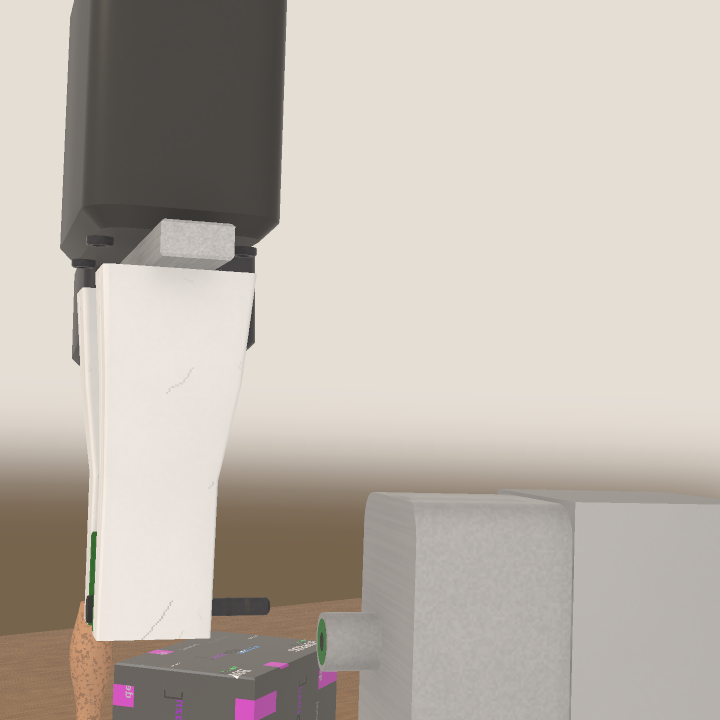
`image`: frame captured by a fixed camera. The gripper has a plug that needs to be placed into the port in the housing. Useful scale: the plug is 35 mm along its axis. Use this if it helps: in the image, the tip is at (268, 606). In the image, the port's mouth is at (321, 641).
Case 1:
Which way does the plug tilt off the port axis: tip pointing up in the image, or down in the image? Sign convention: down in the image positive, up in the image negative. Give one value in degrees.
-1
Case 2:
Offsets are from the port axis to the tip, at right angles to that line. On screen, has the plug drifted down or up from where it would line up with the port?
Up
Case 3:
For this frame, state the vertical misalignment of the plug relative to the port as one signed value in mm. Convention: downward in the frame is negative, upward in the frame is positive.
+7.0 mm
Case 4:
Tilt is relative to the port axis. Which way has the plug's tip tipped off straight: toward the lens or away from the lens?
Away from the lens, by 5°.
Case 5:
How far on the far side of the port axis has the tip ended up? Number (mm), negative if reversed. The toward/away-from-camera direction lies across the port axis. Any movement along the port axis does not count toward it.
+1.3
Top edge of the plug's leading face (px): (268, 599)
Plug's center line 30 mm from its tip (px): (115, 608)
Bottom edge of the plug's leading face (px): (268, 612)
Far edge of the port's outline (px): (320, 641)
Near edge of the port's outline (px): (323, 641)
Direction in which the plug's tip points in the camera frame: [0.95, 0.04, 0.30]
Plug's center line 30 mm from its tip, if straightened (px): (114, 606)
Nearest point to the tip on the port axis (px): (269, 642)
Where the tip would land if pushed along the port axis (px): (320, 605)
